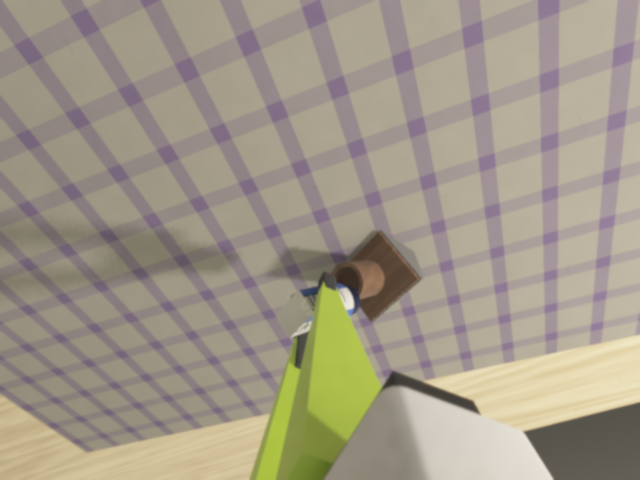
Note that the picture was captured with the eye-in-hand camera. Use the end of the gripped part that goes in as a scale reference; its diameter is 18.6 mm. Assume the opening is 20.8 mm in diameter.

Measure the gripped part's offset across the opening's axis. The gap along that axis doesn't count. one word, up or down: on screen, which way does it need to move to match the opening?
up
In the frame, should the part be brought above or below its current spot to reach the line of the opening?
Above
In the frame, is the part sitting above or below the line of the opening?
Below
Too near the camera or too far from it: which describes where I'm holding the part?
Too near the camera.
